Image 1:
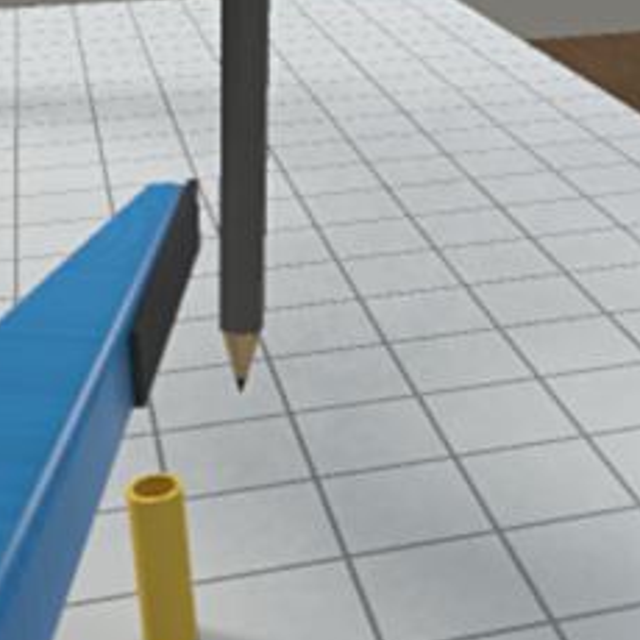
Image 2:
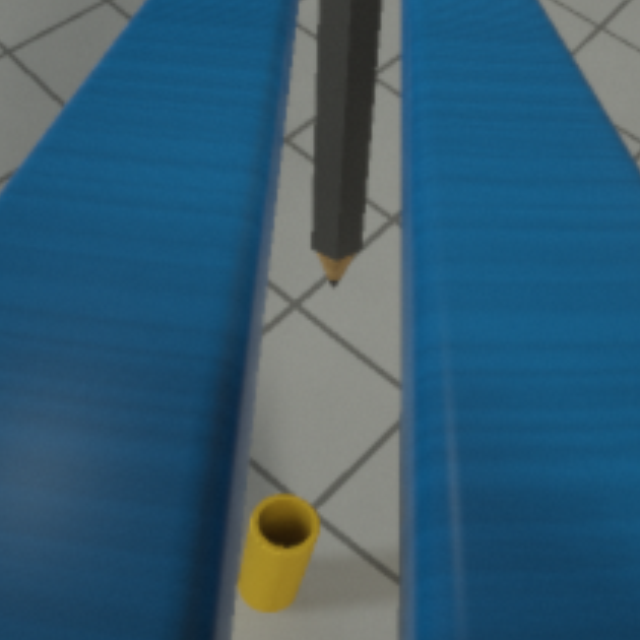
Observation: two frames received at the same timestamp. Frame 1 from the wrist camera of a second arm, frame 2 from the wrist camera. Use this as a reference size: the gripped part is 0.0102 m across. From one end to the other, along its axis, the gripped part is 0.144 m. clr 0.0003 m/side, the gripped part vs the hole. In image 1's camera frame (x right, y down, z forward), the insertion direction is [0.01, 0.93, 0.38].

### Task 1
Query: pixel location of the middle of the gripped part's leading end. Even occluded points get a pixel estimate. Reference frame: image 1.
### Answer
(240, 391)
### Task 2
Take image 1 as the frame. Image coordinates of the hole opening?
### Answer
(154, 486)
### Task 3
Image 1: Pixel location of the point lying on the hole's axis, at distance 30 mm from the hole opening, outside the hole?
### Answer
(142, 374)
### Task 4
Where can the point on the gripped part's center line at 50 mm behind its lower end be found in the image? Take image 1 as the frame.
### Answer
(243, 162)
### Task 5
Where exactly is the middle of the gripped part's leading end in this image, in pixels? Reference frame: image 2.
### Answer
(334, 285)
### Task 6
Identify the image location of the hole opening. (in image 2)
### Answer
(285, 523)
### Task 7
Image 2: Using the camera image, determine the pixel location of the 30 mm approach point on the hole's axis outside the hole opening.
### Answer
(301, 465)
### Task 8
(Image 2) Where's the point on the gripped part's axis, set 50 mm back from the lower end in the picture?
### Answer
(344, 97)
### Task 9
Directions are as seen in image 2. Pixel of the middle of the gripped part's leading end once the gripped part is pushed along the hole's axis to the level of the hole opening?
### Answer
(311, 378)
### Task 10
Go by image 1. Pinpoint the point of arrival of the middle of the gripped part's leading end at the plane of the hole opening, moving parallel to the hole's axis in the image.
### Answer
(252, 538)
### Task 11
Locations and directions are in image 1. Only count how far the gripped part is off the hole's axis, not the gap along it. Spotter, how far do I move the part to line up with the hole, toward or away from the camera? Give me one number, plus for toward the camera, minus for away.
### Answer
-28 mm
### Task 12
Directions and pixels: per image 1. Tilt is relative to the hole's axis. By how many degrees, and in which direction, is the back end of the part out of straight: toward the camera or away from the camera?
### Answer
3°, away from the camera
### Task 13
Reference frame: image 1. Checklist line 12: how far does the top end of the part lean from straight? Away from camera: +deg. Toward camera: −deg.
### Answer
3°
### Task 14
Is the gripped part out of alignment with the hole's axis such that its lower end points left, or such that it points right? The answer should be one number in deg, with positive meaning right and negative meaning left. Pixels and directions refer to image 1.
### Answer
-5
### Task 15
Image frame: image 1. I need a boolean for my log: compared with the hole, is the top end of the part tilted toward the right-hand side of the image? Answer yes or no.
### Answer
yes
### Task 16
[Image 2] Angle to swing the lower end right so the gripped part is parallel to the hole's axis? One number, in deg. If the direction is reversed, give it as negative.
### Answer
-6
